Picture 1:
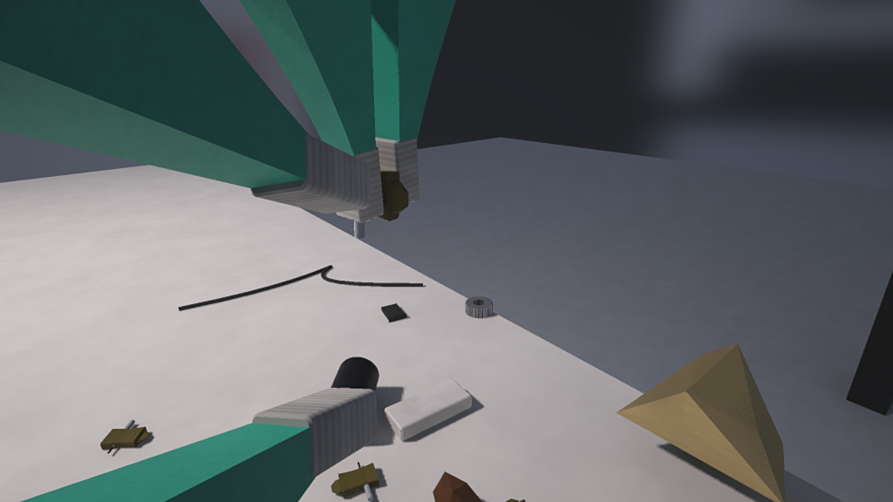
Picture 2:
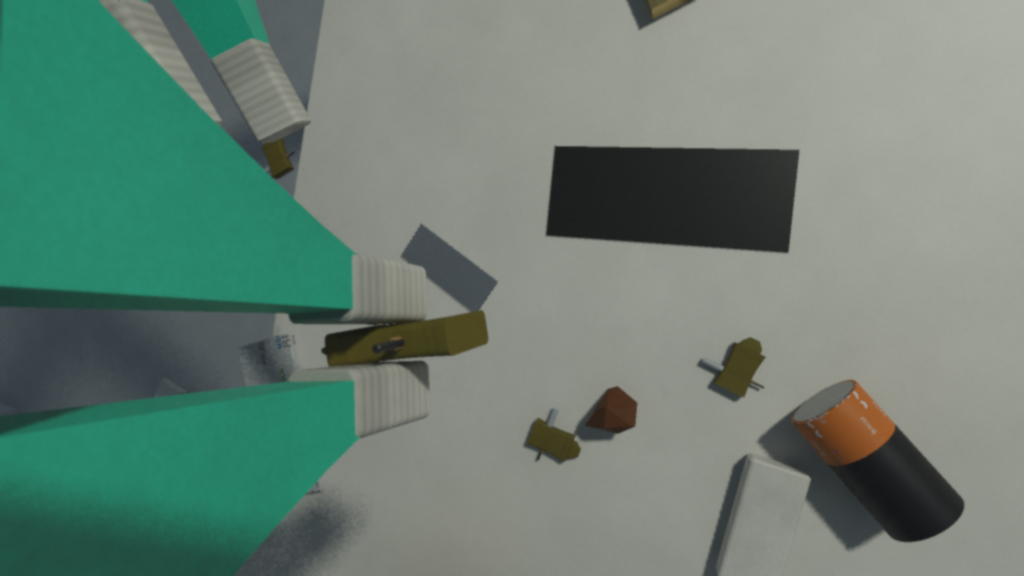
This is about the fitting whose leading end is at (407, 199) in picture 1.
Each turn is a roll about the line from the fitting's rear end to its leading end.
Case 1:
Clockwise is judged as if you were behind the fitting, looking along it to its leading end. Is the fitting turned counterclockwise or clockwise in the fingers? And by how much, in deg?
6 deg counterclockwise
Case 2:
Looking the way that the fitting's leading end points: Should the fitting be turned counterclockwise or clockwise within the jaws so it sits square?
clockwise
